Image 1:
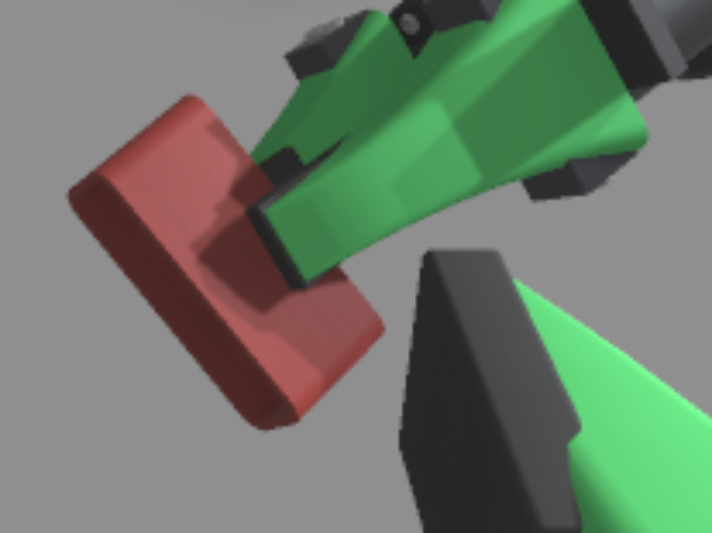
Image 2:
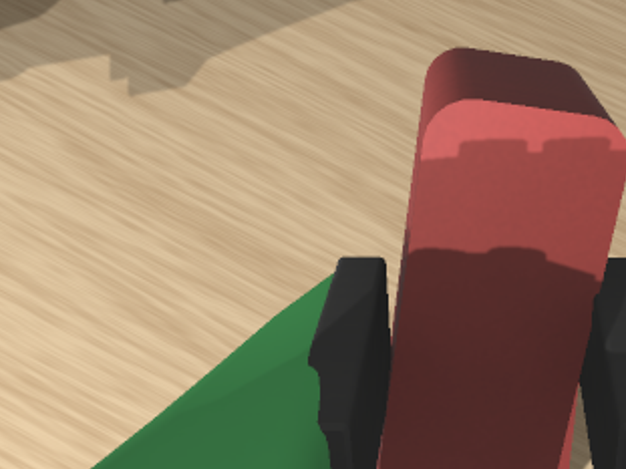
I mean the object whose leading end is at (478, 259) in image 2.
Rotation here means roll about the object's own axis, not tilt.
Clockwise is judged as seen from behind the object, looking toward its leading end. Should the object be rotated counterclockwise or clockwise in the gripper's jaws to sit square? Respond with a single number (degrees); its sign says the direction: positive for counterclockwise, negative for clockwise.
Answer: +9
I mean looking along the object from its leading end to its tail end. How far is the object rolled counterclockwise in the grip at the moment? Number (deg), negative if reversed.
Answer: +9
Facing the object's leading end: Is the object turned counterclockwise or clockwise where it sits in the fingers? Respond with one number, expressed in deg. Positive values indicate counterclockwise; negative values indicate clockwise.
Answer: +9
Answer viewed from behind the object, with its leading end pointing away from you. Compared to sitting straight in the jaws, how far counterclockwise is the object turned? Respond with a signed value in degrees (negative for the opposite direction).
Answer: -9
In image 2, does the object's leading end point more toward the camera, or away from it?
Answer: away
